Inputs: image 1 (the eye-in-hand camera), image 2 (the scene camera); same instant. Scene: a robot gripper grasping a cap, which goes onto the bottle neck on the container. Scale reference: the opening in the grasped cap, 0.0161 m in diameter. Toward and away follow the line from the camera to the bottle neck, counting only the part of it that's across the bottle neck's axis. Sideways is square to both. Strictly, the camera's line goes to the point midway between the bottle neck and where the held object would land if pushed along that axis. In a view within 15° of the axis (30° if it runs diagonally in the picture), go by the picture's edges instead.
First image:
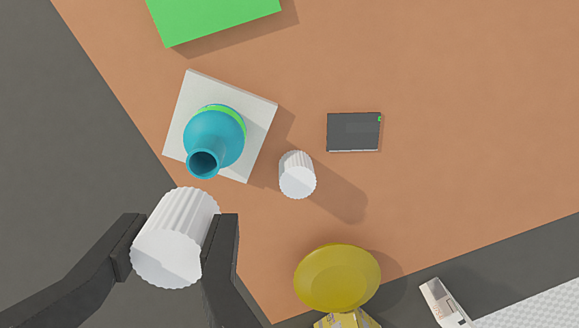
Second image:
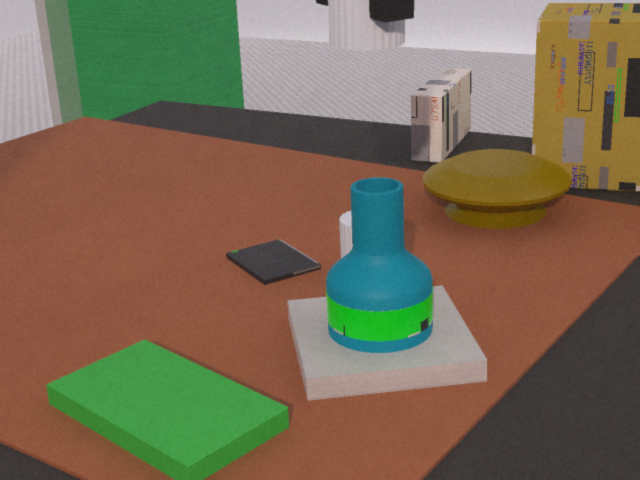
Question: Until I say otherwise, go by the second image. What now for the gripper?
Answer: Move the cap 1.8 mm right and 3.0 mm toward the camera. Then push it straight on.
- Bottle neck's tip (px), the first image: [202, 164]
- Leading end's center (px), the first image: [190, 213]
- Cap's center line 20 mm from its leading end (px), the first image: [172, 250]
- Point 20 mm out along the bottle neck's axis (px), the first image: [193, 184]
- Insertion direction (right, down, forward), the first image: [-0.04, -0.41, 0.91]
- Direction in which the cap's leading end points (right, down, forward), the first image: [0.00, -0.41, 0.91]
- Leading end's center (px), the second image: [366, 42]
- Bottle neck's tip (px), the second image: [376, 185]
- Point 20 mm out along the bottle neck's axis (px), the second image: [375, 119]
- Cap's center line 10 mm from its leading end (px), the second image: [366, 6]
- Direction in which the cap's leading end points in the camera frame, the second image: [0.03, 0.92, 0.40]
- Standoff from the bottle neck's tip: 41.6 mm
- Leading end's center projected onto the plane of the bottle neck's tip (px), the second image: [370, 182]
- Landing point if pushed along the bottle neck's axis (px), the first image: [210, 164]
